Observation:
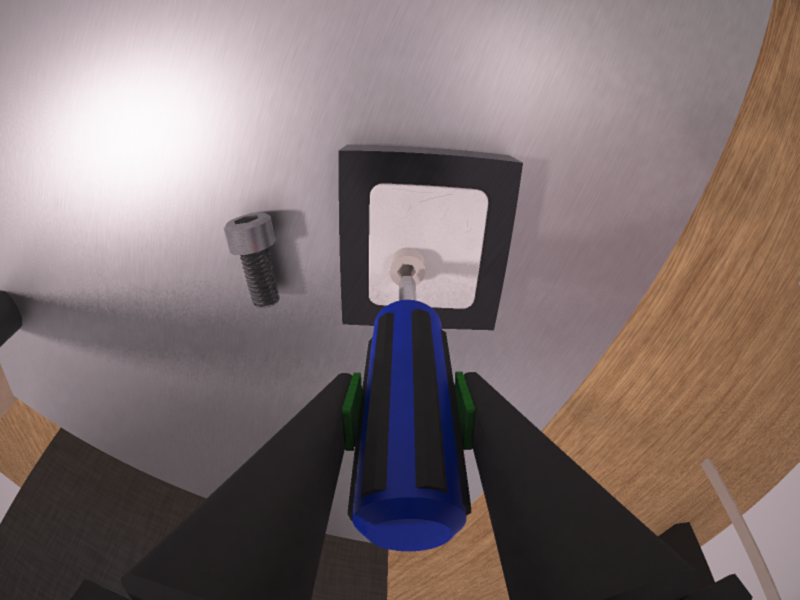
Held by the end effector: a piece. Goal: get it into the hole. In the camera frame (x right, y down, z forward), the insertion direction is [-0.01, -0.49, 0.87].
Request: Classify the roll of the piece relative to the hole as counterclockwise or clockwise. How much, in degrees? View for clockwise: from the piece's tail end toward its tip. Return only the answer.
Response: counterclockwise, 3.4 deg

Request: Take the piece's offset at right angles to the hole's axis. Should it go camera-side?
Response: Yes.

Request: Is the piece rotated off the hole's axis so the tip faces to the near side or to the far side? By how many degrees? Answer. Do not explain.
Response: 0.0 deg

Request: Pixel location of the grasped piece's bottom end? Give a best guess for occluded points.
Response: (407, 282)

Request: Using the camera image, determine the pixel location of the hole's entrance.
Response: (407, 272)

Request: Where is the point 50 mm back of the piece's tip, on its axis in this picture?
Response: (407, 357)

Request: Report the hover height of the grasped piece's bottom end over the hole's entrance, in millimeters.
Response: 7.7 mm

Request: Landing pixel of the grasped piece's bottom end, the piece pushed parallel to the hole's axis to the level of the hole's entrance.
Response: (407, 274)

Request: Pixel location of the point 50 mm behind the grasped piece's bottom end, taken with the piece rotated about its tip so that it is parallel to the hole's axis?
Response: (407, 357)

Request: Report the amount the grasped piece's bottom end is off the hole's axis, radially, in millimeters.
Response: 0.9 mm
